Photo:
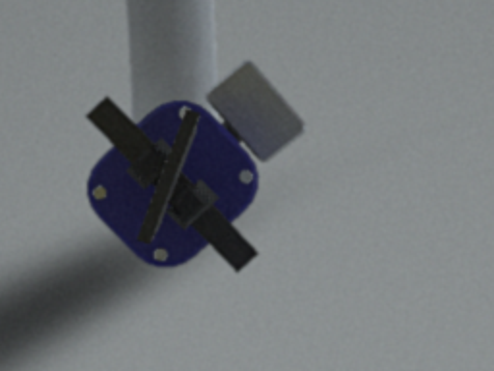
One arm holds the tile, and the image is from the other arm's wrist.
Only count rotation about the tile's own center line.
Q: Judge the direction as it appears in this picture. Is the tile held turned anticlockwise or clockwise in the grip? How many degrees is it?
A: 27° anticlockwise

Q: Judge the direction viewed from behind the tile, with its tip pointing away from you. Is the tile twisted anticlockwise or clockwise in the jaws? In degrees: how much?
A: 27° clockwise
